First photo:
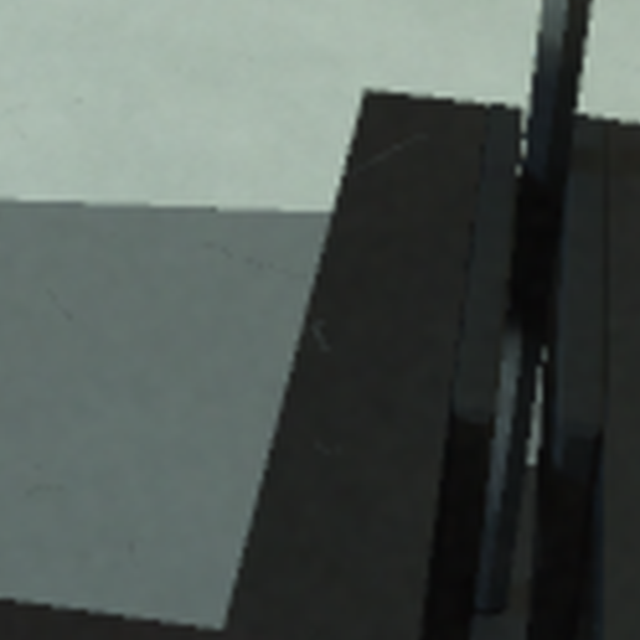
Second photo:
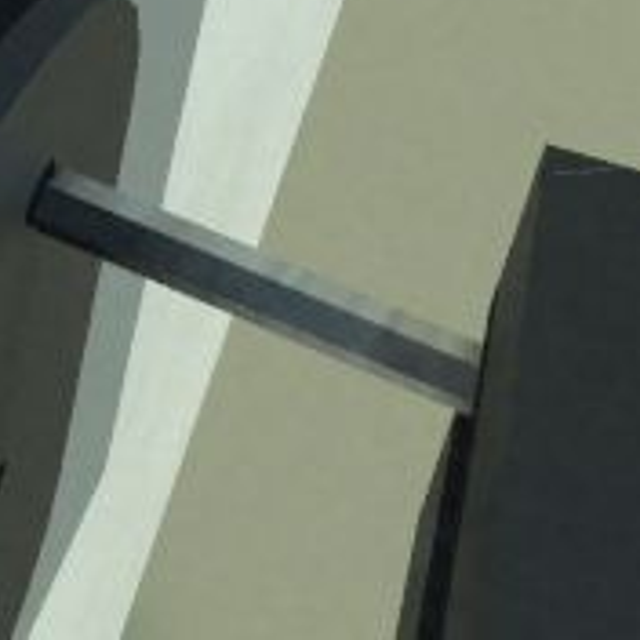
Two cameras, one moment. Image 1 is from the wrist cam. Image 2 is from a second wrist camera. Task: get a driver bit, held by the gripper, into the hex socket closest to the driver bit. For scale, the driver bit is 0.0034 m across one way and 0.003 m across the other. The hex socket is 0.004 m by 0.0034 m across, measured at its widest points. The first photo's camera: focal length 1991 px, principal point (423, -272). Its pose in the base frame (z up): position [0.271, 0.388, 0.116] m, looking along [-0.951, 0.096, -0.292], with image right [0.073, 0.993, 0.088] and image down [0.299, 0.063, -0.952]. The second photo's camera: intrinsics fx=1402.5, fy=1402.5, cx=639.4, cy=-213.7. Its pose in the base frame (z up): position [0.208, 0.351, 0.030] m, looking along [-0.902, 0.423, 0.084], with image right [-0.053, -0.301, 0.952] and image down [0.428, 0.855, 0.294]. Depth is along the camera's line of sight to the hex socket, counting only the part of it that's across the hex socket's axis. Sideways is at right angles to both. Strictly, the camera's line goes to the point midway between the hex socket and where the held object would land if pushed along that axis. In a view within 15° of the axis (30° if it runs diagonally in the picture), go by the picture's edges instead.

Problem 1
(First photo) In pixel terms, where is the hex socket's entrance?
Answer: (485, 598)

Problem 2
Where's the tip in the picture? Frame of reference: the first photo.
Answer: (487, 595)

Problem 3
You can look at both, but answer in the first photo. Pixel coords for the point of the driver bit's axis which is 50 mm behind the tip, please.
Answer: (560, 46)

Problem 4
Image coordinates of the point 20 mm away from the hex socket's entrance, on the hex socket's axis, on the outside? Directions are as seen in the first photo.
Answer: (512, 364)

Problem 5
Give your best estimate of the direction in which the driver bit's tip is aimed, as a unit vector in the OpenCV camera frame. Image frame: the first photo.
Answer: [-0.08, 0.88, 0.47]

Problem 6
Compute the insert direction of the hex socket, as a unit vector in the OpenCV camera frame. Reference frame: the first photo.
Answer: [-0.09, 0.95, 0.29]

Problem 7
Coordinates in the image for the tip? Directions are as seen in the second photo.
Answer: (47, 198)

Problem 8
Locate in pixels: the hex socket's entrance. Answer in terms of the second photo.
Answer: (41, 192)

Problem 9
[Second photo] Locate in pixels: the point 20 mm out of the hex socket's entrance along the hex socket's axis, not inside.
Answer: (403, 291)

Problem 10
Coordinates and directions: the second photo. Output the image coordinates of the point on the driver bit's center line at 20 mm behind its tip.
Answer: (391, 343)

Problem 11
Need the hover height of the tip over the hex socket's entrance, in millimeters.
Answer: 0.4 mm

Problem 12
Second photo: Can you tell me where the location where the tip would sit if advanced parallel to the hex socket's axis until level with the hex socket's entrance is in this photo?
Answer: (39, 196)

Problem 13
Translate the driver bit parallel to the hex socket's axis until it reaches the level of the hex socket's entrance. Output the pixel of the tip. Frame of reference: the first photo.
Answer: (486, 599)

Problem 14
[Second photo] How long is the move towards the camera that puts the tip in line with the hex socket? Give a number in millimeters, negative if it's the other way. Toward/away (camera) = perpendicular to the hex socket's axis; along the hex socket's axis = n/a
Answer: 0.0

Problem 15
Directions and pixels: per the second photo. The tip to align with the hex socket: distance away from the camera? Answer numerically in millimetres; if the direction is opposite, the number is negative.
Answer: 0.0

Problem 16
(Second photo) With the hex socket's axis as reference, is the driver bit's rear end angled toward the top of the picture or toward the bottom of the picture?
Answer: Down

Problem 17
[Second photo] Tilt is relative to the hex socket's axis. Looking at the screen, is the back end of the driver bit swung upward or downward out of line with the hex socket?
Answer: downward

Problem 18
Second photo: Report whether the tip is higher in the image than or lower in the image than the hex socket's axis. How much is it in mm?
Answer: Lower, 0.2 mm

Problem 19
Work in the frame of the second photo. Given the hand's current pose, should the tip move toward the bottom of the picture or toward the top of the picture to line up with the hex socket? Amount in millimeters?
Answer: Up, 0.2 mm

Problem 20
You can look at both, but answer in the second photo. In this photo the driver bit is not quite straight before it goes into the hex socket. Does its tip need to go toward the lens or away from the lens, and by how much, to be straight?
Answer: Toward the lens, 9°

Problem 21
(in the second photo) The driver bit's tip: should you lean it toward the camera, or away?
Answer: toward
